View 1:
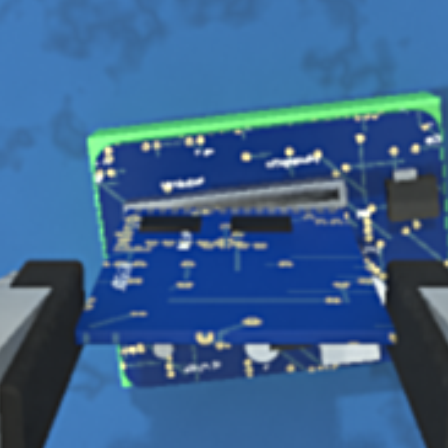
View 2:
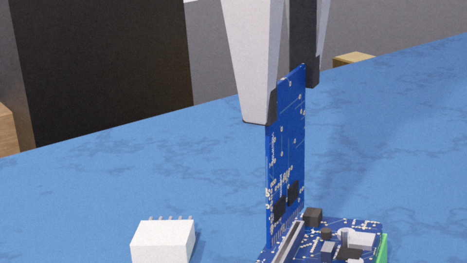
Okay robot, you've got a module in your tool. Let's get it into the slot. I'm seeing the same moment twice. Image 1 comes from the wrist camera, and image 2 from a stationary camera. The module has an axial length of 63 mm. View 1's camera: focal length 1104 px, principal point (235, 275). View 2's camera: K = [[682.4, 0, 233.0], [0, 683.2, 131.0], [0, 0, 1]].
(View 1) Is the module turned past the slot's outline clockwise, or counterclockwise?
clockwise

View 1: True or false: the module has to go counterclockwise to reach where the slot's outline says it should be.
True.

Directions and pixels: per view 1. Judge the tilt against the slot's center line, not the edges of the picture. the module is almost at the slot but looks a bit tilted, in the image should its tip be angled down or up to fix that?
its tip should be angled down.

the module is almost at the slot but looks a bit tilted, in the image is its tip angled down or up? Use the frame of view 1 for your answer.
its tip is angled up.

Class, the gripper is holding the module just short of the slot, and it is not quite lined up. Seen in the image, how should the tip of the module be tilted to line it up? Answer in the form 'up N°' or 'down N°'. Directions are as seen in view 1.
down 3°
